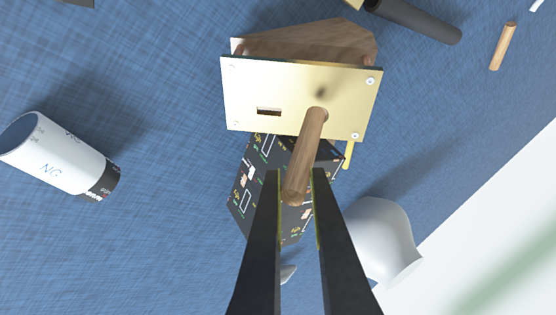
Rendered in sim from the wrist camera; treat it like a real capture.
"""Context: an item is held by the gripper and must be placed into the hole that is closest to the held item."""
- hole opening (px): (317, 115)
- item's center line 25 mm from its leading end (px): (307, 144)
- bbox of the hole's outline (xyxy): [307, 107, 327, 124]
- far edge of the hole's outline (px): (317, 124)
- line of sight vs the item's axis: 37 degrees
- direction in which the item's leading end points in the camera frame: [0.26, -0.68, 0.69]
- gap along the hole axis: 11 mm
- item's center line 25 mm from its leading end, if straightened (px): (315, 144)
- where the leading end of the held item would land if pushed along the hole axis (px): (316, 102)
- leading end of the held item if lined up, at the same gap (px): (317, 127)
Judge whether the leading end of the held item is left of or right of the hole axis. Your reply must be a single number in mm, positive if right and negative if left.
-1
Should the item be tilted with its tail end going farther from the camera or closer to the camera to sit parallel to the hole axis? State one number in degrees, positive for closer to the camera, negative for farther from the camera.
1
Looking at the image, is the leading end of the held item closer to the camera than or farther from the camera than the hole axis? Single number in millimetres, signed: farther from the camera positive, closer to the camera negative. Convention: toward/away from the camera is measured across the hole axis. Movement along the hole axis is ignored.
-9
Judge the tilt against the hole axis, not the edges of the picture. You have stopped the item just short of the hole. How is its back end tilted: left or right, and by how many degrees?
Left, 9°
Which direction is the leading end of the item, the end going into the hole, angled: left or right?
right
